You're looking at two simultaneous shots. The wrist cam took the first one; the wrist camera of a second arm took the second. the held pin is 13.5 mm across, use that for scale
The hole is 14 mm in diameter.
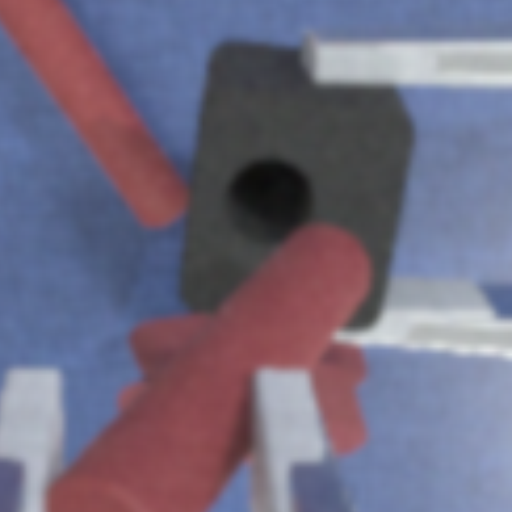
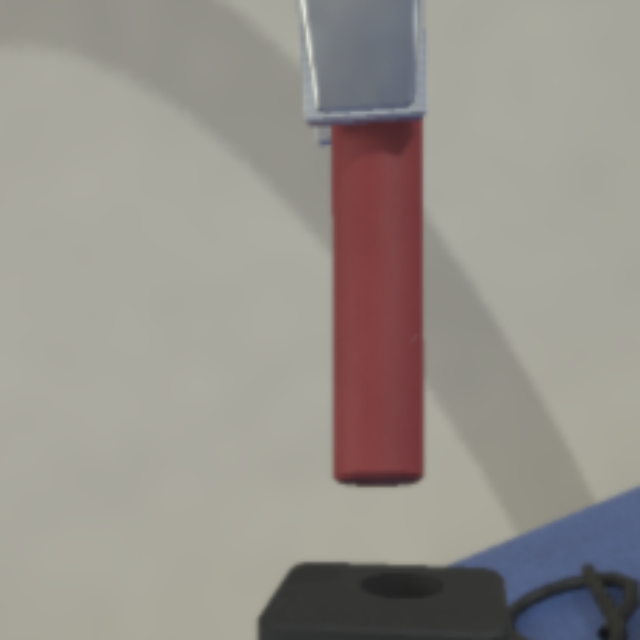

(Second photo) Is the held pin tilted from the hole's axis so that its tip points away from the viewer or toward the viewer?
Toward
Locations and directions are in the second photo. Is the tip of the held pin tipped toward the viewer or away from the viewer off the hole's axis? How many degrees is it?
Toward, 18.3 degrees
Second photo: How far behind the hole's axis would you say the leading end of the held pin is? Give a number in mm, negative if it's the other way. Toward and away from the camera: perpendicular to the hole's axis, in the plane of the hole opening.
-7.8
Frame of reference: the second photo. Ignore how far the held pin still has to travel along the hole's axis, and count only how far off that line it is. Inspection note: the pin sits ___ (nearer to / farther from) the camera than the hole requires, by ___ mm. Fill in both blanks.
Nearer to, 7.8 mm
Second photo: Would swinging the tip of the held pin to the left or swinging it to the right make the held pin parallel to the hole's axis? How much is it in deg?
Left, 1.1 degrees
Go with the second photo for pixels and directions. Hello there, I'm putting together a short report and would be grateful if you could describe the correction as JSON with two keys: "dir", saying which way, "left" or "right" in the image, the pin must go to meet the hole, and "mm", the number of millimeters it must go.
{"dir": "right", "mm": 4.0}
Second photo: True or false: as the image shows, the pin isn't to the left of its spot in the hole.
False
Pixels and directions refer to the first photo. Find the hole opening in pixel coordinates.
(269, 201)
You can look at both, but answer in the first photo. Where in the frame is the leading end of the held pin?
(324, 268)
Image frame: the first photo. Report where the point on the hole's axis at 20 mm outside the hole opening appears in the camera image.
(271, 243)
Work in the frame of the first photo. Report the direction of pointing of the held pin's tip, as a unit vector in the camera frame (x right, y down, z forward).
[0.41, -0.33, 0.85]
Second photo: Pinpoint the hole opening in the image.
(402, 585)
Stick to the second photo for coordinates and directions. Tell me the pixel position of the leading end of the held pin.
(378, 482)
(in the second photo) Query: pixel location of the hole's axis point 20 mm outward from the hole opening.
(404, 462)
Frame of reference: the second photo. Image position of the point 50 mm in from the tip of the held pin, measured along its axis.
(377, 140)
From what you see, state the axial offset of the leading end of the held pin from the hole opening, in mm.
18.4 mm
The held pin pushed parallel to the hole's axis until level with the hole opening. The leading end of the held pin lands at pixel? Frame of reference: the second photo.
(376, 600)
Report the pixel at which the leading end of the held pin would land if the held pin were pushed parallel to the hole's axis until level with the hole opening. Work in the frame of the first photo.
(318, 228)
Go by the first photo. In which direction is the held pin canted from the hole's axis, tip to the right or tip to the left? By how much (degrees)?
Right, 18.3 degrees
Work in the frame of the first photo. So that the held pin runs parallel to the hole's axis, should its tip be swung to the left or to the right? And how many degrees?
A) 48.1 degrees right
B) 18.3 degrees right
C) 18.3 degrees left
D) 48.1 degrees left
C
